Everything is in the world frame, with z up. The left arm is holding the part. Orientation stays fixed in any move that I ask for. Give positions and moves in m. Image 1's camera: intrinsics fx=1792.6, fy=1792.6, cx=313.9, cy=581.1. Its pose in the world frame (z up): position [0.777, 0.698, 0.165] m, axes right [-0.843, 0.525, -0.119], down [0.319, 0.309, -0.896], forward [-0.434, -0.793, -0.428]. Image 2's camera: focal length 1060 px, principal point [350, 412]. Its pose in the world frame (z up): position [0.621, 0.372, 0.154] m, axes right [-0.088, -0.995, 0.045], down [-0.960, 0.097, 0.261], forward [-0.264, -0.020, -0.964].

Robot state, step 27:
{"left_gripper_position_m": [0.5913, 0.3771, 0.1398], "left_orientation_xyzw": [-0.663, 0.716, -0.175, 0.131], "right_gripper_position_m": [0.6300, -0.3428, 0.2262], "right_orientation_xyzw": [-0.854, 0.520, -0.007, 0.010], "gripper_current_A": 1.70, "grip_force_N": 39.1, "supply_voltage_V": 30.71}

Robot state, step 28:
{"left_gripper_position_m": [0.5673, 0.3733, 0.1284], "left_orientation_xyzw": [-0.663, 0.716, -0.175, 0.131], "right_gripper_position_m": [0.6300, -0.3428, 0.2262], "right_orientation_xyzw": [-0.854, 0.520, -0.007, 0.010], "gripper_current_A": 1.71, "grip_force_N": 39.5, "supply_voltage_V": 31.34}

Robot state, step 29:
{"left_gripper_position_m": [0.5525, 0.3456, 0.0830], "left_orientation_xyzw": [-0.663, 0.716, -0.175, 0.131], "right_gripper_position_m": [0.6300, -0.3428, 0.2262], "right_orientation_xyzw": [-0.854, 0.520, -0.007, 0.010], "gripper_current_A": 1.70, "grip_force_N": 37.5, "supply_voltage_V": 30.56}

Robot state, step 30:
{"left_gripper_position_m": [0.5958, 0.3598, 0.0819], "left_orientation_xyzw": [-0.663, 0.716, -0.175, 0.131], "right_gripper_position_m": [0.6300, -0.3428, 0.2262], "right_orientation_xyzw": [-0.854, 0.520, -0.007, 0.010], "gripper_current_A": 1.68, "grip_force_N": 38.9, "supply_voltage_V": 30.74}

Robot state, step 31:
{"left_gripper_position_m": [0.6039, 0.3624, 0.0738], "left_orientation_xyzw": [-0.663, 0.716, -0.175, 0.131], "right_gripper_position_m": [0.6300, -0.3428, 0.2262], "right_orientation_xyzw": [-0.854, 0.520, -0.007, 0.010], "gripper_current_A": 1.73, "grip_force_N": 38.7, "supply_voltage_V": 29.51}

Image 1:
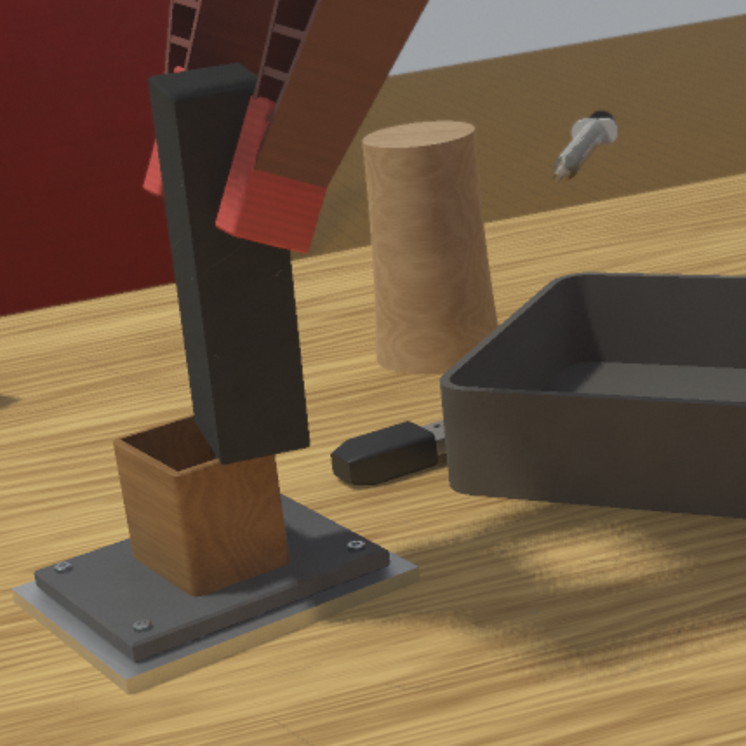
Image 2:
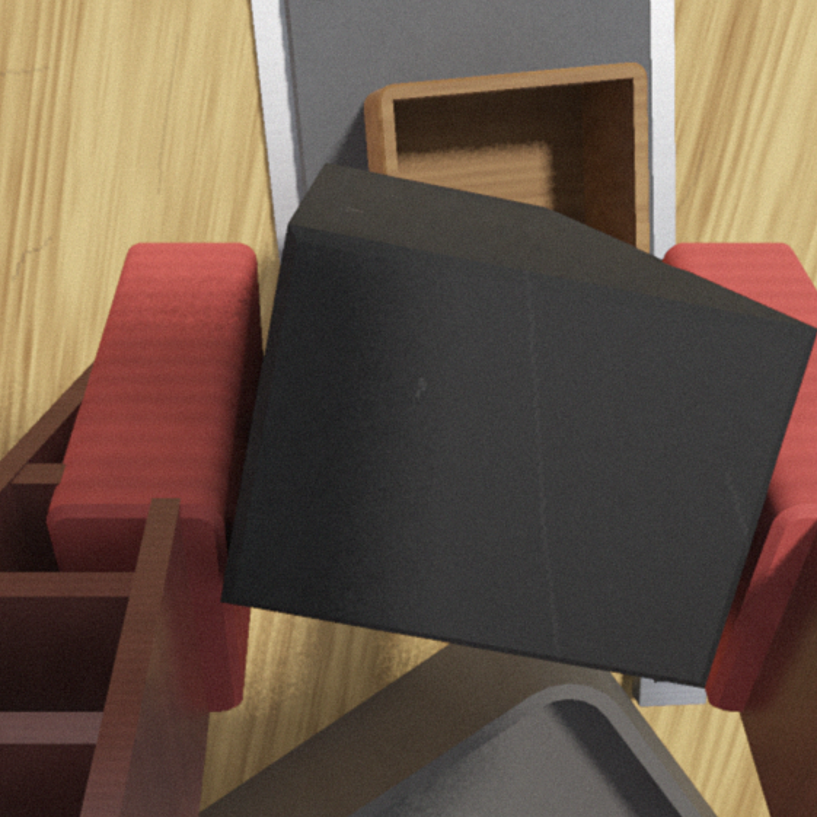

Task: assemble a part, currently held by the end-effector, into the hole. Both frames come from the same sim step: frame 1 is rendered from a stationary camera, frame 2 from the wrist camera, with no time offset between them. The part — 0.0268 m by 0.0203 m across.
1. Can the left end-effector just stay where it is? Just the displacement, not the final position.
[0.0000, 0.0000, 0.0000]

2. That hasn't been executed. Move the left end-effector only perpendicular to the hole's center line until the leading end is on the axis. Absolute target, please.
[0.6125, 0.3491, 0.0738]
